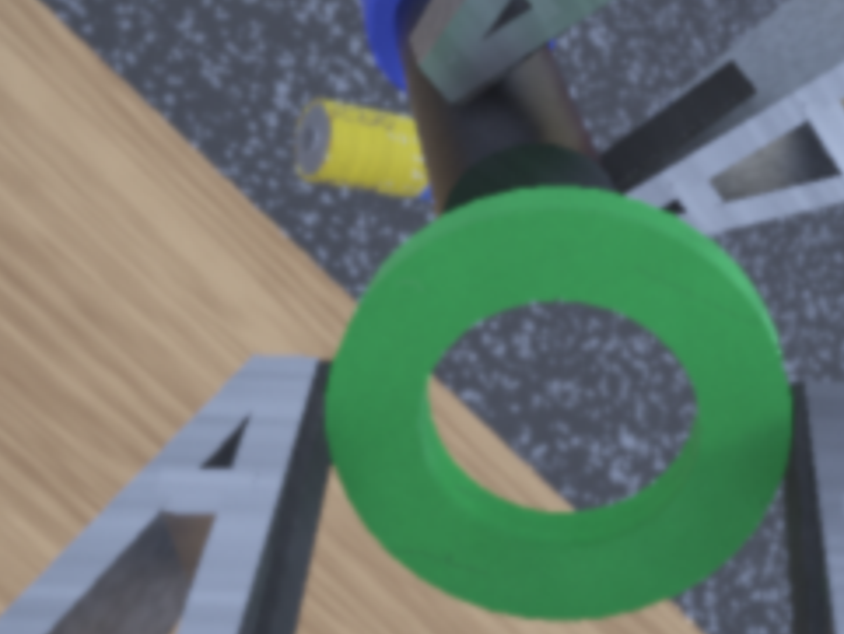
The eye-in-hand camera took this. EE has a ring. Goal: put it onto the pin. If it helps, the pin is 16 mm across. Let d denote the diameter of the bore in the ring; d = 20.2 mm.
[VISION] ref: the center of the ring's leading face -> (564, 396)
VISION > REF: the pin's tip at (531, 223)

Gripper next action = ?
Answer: Tilt the ring's tail end 10 deg right and 15 deg away from the camera, pivoting on its leading end. Shift the ring 0.0018 m right. Then guide it straight on.

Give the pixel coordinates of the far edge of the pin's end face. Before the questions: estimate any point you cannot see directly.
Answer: (553, 293)

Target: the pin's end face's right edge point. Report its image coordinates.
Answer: (616, 196)

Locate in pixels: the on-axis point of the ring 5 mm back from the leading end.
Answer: (561, 428)

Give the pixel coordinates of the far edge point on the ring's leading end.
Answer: (613, 576)

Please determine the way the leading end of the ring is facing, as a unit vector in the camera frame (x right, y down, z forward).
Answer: [-0.04, -0.40, 0.92]

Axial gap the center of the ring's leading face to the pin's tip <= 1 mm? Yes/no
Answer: No

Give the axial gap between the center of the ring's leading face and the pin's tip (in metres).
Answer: 0.0226 m

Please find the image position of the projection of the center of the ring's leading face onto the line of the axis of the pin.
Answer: (583, 378)

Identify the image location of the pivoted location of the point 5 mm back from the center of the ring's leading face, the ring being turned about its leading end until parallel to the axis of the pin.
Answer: (577, 439)

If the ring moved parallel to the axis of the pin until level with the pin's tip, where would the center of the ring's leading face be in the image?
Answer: (515, 240)
